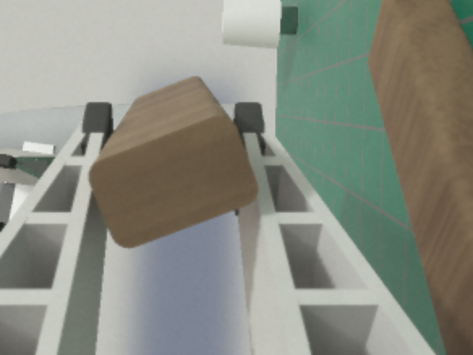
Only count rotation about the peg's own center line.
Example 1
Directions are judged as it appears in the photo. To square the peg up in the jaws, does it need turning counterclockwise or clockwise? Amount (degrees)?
clockwise, 21°
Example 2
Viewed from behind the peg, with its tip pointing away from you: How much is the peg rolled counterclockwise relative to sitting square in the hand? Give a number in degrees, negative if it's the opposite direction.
21
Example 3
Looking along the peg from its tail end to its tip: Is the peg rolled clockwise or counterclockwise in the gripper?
counterclockwise
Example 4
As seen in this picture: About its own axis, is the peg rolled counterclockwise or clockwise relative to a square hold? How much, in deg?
counterclockwise, 21°
